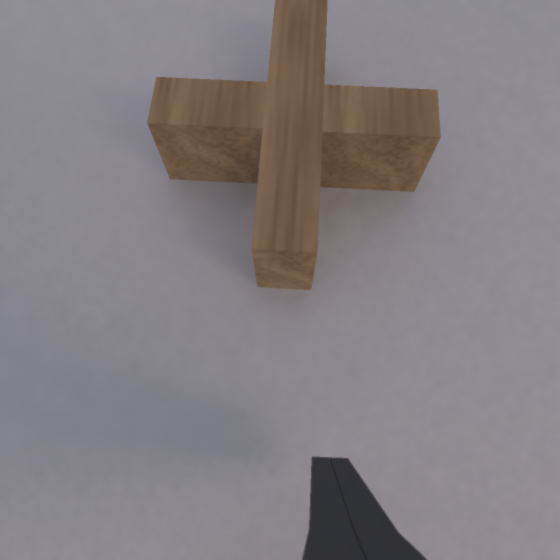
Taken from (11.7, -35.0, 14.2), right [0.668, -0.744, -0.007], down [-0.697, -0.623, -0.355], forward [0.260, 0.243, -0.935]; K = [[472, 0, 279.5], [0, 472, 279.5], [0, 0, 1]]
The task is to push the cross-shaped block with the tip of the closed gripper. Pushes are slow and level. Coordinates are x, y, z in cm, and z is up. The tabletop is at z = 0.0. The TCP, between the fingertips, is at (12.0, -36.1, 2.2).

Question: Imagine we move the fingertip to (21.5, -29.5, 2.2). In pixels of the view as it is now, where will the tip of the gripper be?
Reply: (359, 94)

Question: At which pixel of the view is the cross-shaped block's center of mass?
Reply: (293, 137)

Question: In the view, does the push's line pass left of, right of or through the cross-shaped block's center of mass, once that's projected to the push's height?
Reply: Right of it

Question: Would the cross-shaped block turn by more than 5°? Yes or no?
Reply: Yes
